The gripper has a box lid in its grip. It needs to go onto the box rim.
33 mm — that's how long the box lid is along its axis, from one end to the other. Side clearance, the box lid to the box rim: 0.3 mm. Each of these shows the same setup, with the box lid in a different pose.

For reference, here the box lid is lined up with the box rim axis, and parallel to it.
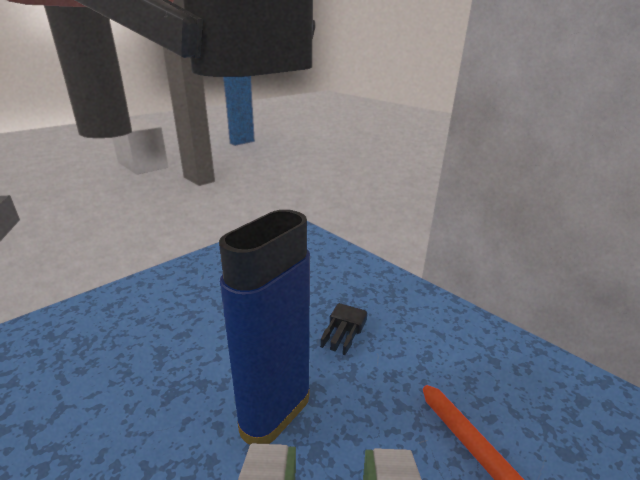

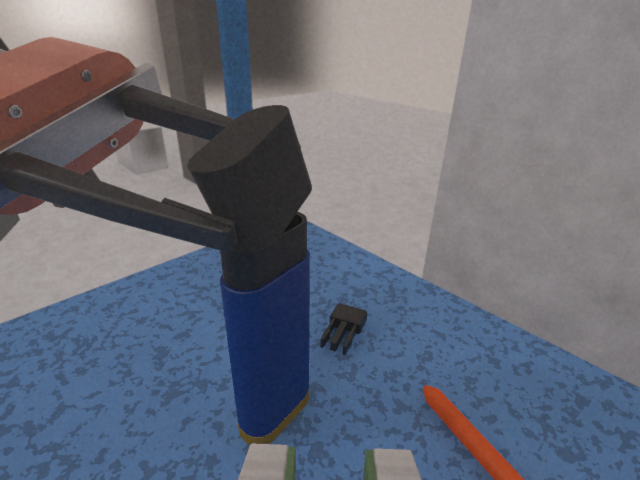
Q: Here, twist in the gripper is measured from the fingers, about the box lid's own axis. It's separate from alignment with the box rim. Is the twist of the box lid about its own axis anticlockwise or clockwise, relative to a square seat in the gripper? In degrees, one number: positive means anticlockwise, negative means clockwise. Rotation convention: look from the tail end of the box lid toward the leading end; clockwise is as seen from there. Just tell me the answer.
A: 0
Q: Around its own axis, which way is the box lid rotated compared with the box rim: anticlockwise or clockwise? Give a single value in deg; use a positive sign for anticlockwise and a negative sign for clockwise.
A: 12
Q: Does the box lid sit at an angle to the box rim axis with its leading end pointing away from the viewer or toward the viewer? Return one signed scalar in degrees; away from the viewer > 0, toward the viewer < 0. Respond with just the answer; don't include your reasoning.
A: 8
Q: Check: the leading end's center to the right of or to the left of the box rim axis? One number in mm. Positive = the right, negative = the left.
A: 3

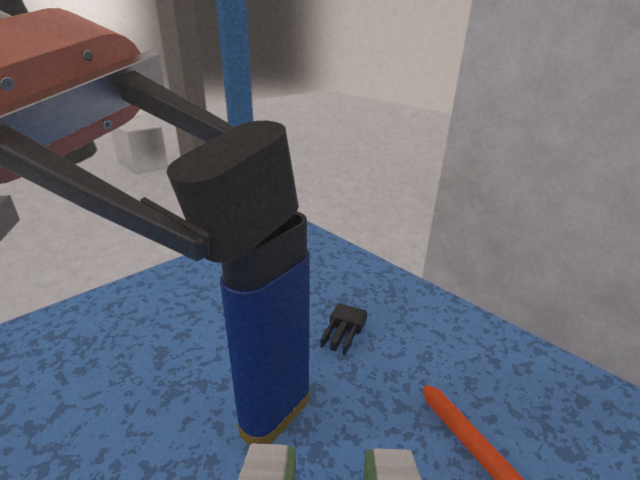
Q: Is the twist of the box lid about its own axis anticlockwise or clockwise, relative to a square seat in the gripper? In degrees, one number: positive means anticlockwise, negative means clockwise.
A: -8
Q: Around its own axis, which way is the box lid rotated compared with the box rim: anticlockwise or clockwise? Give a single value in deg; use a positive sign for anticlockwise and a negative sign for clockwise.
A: -1
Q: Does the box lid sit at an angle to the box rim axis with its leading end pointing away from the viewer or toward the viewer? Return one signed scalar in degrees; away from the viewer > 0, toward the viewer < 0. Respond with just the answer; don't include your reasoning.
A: 9
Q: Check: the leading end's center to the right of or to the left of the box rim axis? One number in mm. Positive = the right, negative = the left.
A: -6

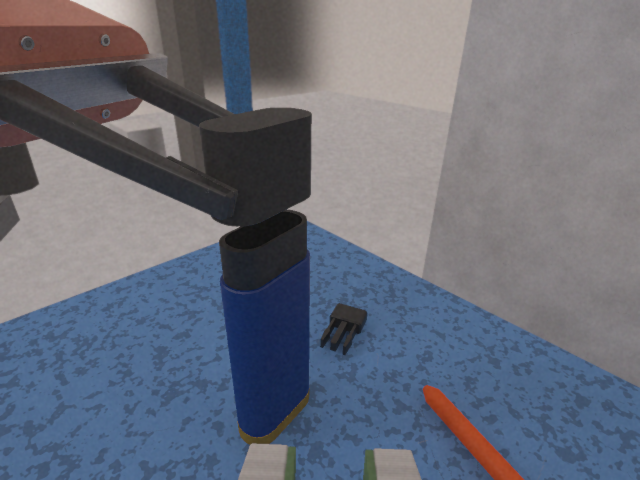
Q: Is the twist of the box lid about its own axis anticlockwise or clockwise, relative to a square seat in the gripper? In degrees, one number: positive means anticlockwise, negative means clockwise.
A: -15
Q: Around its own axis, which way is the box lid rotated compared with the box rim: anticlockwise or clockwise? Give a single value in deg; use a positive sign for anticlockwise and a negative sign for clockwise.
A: 0
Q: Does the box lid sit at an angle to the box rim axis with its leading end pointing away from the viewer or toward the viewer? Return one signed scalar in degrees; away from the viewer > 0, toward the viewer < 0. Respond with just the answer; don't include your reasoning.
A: 0
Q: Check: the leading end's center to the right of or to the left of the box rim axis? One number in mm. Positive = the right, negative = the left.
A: 0

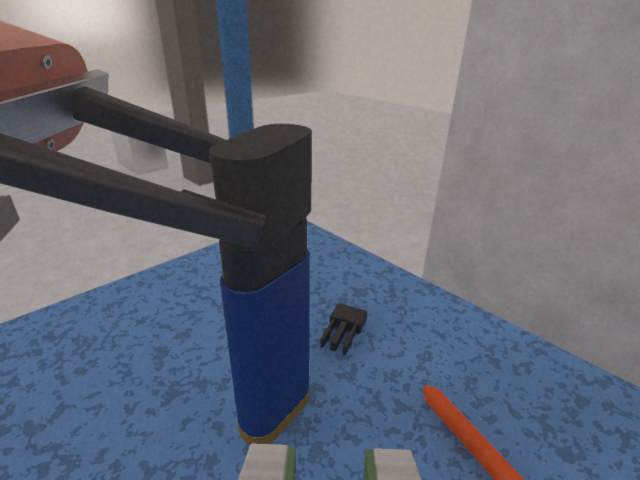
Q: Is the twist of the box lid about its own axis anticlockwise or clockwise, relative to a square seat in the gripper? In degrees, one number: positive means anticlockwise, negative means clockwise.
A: -22
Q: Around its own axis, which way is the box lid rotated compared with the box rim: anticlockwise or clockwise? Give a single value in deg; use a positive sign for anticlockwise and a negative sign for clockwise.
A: 10
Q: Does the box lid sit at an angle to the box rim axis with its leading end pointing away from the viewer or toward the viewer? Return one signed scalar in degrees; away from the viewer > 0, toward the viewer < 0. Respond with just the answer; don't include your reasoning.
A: 1
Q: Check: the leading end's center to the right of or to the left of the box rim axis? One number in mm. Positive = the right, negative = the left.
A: 2

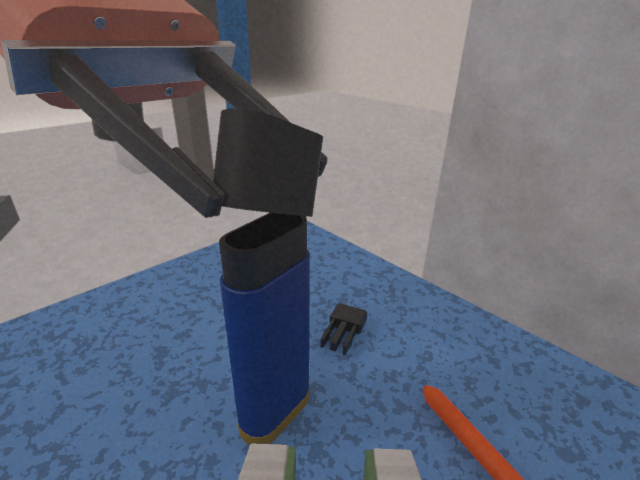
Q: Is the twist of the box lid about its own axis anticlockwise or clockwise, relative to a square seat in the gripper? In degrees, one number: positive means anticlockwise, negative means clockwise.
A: 2
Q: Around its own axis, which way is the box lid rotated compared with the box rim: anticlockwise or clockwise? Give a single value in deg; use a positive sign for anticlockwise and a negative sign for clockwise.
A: -2
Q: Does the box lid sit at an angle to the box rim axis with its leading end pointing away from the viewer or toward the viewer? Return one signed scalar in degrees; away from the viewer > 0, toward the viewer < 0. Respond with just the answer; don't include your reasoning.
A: -23
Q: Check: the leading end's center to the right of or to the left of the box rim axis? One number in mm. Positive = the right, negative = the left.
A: 0

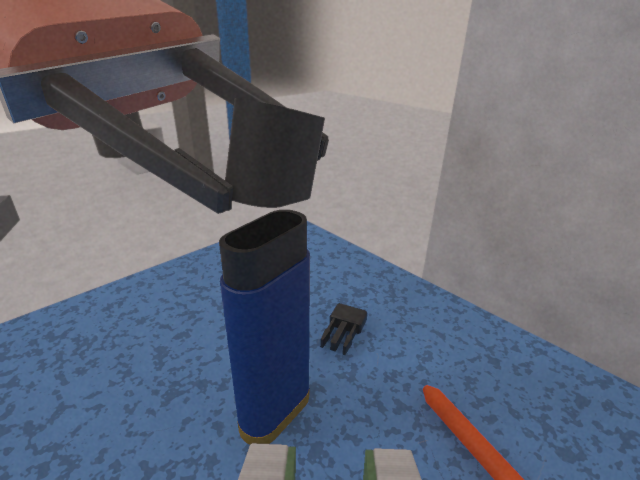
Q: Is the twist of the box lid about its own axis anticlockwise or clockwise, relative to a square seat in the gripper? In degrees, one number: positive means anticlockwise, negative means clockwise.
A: 15
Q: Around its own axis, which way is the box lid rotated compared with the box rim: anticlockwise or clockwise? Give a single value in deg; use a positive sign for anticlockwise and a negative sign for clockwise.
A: 15
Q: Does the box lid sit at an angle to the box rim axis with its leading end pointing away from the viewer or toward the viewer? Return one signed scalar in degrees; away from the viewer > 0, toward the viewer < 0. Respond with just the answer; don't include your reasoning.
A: -12
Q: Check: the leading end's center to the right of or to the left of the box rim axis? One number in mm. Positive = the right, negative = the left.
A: 3

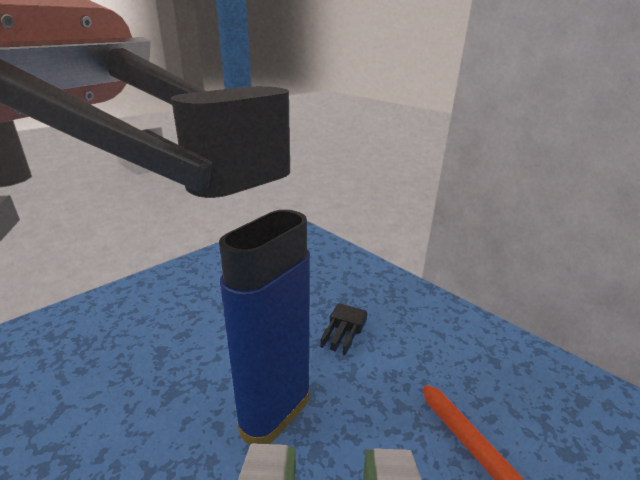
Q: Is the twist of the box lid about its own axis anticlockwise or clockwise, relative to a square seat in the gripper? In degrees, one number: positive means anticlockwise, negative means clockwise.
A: -23
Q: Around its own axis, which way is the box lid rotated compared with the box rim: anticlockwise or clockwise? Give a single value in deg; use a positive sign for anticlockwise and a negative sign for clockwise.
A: -7
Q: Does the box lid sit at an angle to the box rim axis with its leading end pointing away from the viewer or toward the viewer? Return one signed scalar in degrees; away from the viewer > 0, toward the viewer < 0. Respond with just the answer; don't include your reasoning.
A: 0
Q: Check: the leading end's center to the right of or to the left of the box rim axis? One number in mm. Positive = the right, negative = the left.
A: -8
